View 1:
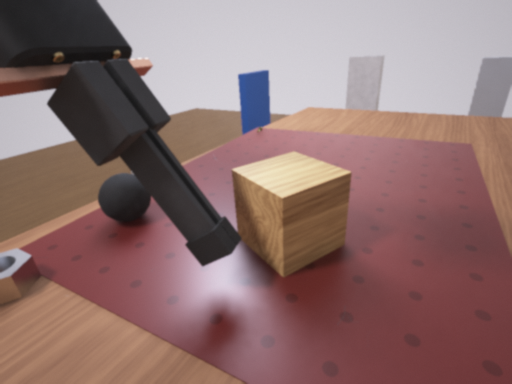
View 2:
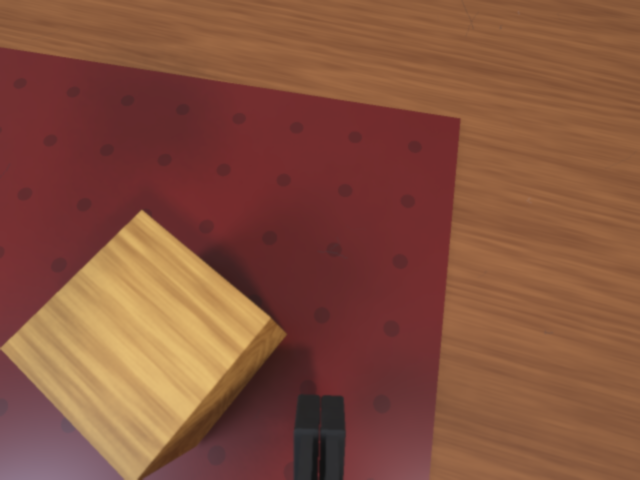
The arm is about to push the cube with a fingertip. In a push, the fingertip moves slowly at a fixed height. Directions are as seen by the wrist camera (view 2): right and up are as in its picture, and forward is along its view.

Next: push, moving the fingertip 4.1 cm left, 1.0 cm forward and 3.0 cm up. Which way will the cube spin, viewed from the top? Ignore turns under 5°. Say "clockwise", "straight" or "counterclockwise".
counterclockwise

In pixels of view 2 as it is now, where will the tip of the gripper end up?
[209, 331]
